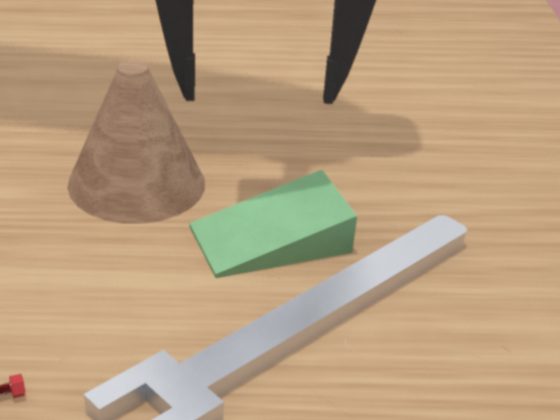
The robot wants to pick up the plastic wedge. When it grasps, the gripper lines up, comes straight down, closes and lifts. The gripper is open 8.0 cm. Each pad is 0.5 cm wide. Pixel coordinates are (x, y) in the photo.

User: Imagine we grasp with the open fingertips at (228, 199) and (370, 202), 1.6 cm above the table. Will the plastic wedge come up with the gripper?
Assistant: No.
